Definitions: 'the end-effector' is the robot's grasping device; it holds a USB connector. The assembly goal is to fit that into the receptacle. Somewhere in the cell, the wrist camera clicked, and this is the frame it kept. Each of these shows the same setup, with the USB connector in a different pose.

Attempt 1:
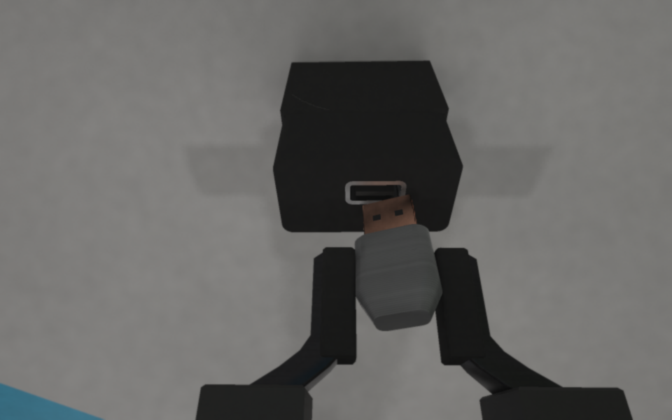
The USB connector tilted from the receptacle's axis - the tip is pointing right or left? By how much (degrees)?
0 degrees
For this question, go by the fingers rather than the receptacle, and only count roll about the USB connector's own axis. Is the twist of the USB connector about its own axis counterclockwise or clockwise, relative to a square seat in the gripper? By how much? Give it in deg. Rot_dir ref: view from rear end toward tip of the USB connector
18 degrees counterclockwise

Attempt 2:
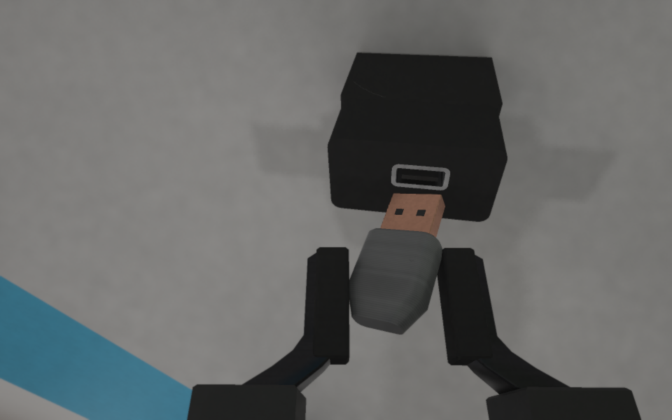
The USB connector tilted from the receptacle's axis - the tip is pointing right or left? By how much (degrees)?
12 degrees right
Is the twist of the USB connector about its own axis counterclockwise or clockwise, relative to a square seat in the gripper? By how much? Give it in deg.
25 degrees counterclockwise

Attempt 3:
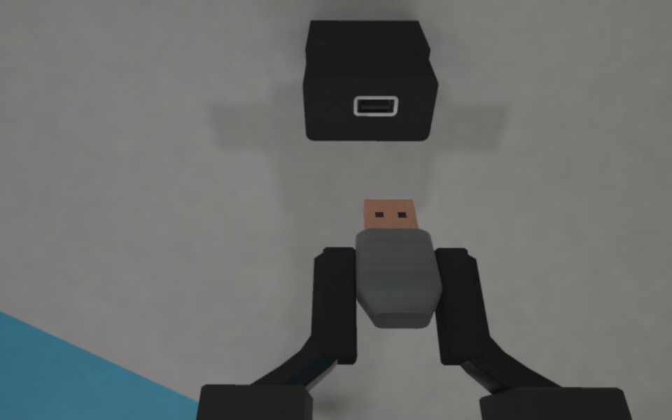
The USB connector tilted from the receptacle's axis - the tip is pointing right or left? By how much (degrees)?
0 degrees
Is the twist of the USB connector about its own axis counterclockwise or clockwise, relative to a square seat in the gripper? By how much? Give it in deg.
0 degrees

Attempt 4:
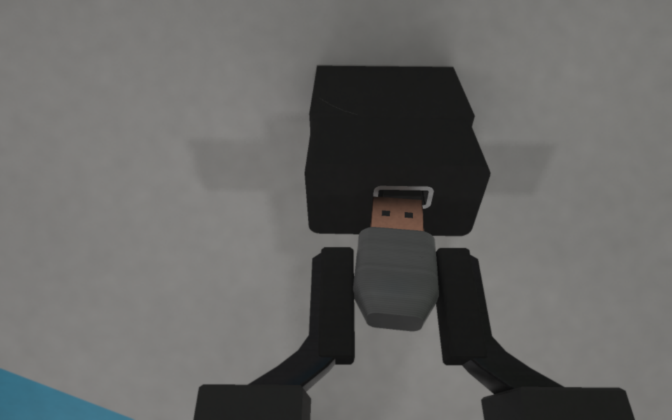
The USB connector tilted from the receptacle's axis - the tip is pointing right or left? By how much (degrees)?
5 degrees right
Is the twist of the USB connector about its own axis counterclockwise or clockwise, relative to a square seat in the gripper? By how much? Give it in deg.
0 degrees

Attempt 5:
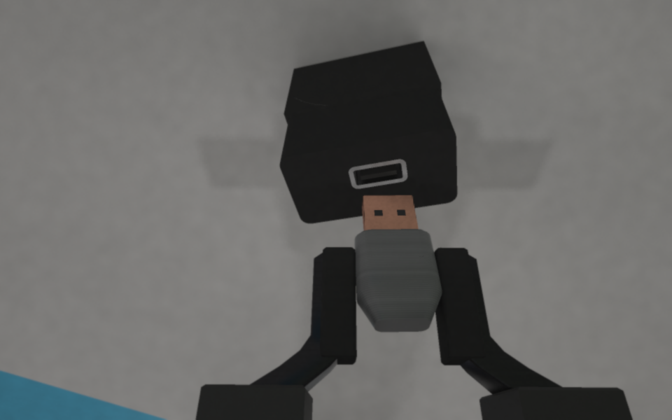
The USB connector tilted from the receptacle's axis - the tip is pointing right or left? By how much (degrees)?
0 degrees
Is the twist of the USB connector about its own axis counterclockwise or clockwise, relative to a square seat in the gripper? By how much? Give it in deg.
0 degrees

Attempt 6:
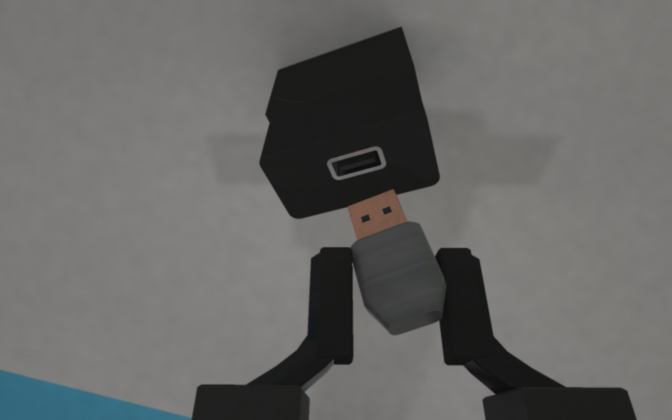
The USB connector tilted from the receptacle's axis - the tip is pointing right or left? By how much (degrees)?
11 degrees left
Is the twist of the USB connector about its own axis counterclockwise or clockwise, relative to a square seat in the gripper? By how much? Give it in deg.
19 degrees counterclockwise

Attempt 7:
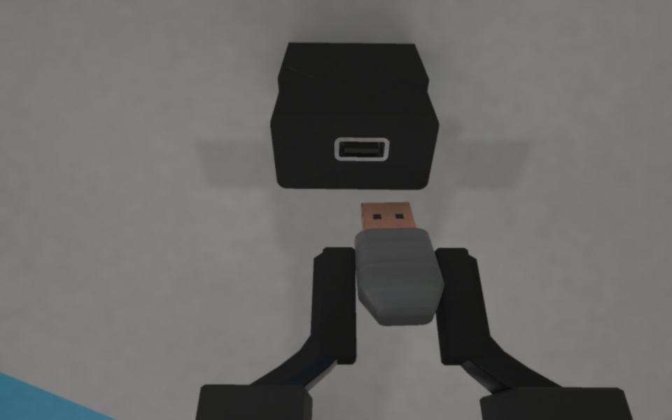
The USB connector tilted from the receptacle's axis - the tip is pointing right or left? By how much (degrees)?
2 degrees left
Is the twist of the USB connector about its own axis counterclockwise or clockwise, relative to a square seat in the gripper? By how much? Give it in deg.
0 degrees
